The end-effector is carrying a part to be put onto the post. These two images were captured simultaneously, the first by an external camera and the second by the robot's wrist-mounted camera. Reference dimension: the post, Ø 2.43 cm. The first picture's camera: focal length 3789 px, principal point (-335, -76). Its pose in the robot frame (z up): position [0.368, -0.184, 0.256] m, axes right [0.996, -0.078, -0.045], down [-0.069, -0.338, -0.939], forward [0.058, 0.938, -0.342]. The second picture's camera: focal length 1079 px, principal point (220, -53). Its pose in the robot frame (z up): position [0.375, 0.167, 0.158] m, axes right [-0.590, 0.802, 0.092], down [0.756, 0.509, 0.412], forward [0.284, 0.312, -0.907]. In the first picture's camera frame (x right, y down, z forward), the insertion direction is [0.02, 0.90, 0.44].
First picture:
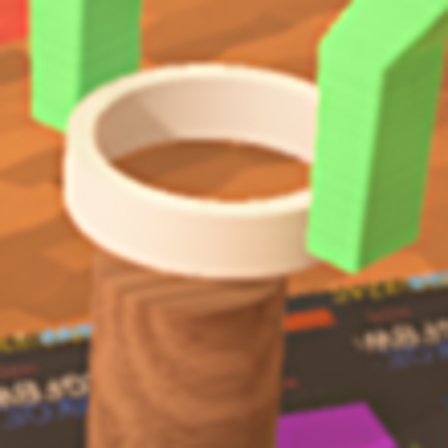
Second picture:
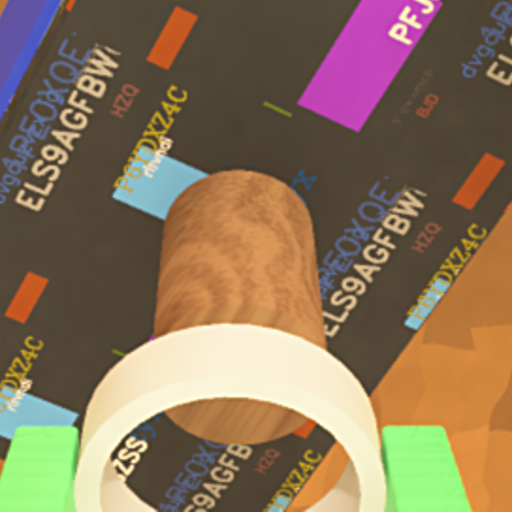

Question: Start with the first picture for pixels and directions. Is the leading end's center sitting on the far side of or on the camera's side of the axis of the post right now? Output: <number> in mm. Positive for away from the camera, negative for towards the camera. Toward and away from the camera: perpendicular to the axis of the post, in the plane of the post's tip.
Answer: 1.2

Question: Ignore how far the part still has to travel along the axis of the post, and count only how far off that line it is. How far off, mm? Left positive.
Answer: -2.8 mm

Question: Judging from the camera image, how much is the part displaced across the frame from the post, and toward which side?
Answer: 2.8 mm toward the right

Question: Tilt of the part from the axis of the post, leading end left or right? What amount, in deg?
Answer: 0°
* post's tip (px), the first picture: (190, 260)
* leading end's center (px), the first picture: (216, 200)
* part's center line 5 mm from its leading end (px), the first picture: (218, 165)
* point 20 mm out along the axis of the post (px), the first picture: (197, 121)
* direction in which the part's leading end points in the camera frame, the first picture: [0.02, 0.90, 0.44]
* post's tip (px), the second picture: (240, 376)
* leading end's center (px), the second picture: (229, 440)
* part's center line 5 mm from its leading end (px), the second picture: (229, 471)
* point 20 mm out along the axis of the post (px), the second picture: (241, 501)
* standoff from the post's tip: 8.2 mm
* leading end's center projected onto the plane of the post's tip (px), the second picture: (229, 392)
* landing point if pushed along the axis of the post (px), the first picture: (213, 256)
